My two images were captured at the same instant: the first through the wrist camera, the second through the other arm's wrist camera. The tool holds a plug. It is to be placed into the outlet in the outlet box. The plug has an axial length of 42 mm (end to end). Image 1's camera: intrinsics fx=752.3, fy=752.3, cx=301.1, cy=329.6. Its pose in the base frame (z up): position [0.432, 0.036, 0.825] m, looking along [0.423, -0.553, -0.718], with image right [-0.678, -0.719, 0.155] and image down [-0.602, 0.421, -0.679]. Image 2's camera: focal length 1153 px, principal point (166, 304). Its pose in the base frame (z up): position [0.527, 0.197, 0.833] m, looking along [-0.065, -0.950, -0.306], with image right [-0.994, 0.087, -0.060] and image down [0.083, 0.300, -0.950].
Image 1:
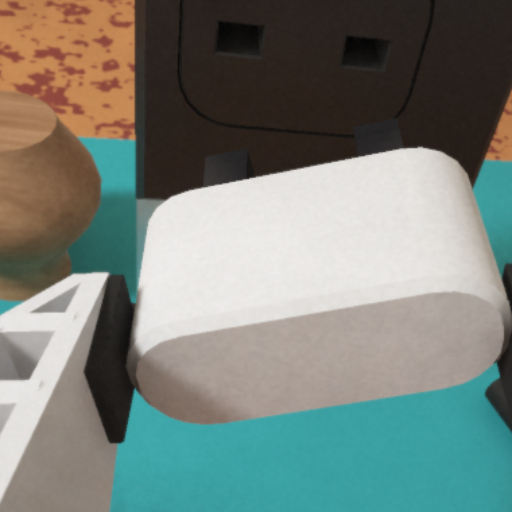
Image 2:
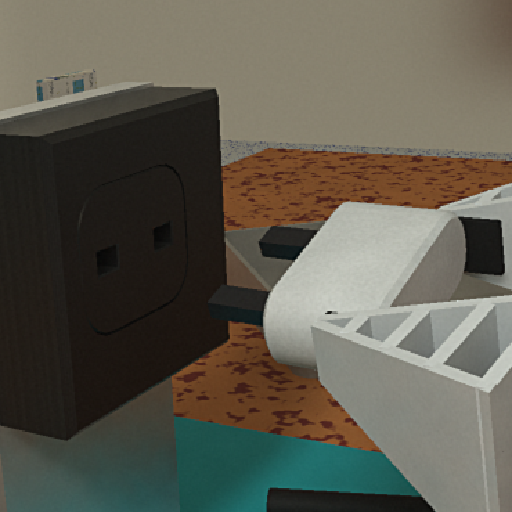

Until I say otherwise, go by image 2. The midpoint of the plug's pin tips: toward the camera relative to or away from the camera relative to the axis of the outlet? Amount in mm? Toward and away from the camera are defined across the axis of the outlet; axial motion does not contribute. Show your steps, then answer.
Image 2: leading end at (240, 269), outlet at (136, 248)
Image 1: leading end at (302, 147), outlet at (303, 47)
Let g be the gap along the axis, d the offset away from image 2's camera, and s the offset downward in image 2
s ≈ 2.1 mm
In image 2 it looks 22.5 mm out along the axis: 0.83 g + 0.56 d = 22.5
In image 1 it looks -2.9 mm across the axis (right is positive): 0.79 d - 0.61 s = -2.9
Solving: g = 28.5 mm, d = -2.0 mm
Answer: Toward, 2.0 mm
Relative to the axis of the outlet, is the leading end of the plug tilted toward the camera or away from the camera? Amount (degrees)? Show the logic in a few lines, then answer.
Leading end at (240, 269)
30 mm back along its center line: (369, 287)
If it were straight, that would be at (372, 285)
The difference has a component of 2.7 px toward the camera
At about 1.98 px/mm, that's 2.7 / 1.98 = 1.4 mm
Its rear end leans asin(1.4 / 30) = 3° that way, so its leading end points away from the camera
Answer: Away, 3 degrees
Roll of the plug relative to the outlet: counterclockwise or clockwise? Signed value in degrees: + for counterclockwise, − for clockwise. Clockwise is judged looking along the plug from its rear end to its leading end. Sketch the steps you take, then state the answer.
Across its leading end, its midline runs from (238, 262) to (243, 277)
Matched to the outlet, that would run from (240, 260) to (241, 278)
So it's rolled about 21° counterclockwise
Answer: 21
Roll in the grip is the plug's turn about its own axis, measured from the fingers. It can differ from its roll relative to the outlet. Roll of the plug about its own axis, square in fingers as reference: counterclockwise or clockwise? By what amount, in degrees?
Counterclockwise, 10 degrees
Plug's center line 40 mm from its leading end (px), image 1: (316, 350)
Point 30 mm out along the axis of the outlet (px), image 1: (321, 146)
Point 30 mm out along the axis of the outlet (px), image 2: (252, 261)
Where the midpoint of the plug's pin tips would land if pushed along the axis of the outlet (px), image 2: (130, 256)
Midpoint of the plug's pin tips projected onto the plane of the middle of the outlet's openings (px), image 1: (287, 53)
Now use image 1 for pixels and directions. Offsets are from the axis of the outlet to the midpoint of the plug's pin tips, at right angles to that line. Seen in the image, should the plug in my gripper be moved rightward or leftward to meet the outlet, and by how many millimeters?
Rightward, 2.9 mm
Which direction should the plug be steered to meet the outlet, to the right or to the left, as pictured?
It should be steered to the right.
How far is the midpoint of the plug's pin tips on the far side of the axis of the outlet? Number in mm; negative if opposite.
0.5
